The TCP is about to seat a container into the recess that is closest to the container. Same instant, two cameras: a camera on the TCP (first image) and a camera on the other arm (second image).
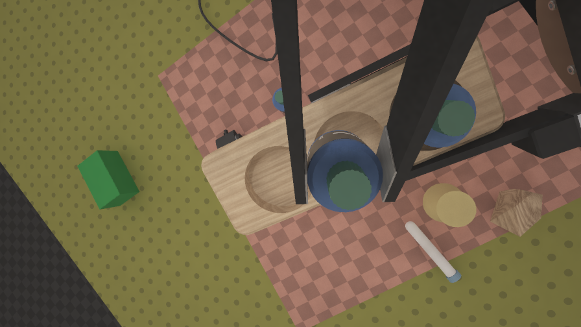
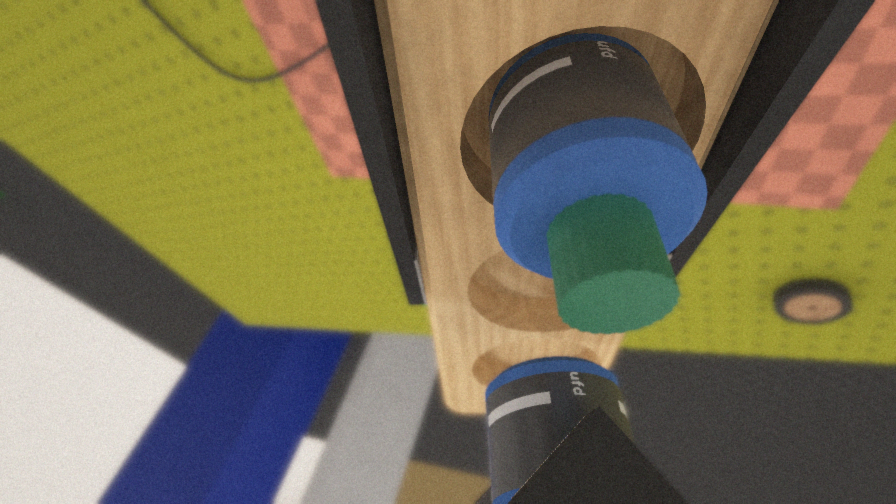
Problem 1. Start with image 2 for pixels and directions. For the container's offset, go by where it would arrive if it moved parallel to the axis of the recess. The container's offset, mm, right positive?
-3 mm

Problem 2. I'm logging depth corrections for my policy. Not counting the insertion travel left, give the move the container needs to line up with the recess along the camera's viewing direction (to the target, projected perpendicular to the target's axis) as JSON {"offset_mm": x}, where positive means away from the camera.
{"offset_mm": -7}

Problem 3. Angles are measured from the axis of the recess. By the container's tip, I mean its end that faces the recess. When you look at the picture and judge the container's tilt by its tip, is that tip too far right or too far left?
The tip is too far left.

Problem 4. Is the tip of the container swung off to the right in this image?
No.

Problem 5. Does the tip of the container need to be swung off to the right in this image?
Yes.
